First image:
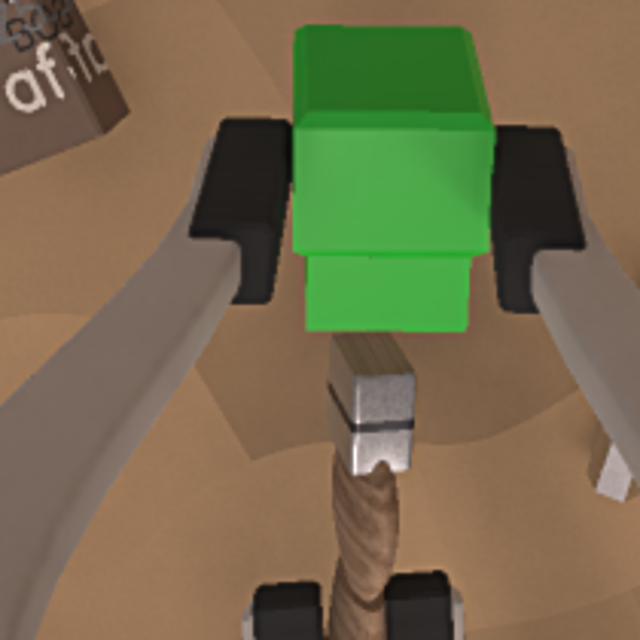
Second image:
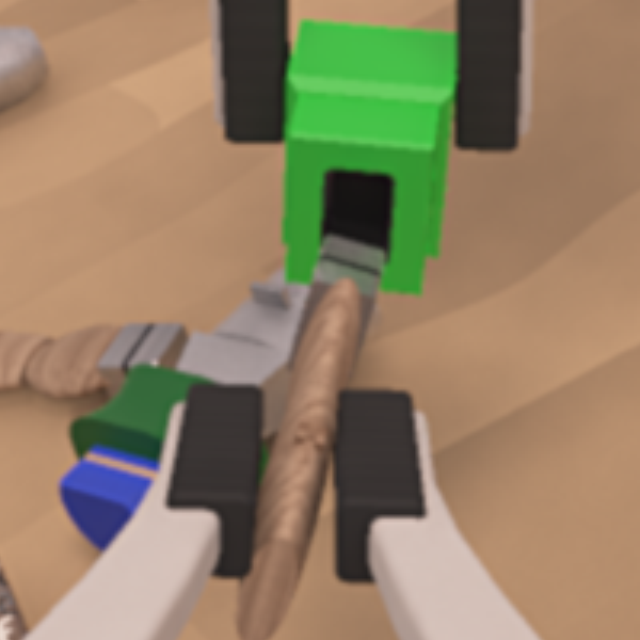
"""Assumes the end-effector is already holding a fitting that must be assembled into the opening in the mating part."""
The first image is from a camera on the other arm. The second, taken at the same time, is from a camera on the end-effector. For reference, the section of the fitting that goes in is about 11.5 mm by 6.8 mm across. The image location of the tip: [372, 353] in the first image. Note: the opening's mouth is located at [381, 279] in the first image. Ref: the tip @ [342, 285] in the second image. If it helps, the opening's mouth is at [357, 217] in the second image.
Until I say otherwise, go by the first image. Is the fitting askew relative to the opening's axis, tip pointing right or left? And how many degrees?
Right, 1°
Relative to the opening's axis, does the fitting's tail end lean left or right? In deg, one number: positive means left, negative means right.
+1
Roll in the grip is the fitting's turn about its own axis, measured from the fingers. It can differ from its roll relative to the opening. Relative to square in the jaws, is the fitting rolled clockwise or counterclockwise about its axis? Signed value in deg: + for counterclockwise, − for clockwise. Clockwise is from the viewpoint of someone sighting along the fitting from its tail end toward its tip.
-13
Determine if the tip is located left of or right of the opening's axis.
Left
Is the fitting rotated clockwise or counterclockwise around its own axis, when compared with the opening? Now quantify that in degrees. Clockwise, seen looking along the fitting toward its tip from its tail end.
Clockwise, 12°
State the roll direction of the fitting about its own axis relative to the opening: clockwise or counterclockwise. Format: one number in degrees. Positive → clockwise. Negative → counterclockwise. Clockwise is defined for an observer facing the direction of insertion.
+12
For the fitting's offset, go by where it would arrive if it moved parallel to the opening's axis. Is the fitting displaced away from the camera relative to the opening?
Yes
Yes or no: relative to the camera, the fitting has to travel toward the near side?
Yes
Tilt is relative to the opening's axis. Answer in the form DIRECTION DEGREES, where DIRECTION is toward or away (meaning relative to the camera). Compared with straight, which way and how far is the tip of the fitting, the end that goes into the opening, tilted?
away 8
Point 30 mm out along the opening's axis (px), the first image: [372, 523]
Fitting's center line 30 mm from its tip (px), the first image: [358, 610]
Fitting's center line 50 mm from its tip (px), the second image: [273, 565]
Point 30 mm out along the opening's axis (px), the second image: [329, 390]
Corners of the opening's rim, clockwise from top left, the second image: [327, 170], [392, 176], [386, 264], [322, 257]
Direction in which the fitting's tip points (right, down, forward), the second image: [0.14, -0.45, 0.88]
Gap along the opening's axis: 10.0 mm
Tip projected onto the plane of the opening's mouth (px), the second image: [351, 232]
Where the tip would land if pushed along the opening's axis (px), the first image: [375, 269]
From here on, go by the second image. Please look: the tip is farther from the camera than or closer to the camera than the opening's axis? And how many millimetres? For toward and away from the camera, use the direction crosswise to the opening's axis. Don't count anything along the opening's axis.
Farther, 2.1 mm
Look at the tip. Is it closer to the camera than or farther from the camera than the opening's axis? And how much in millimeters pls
Farther, 2.1 mm
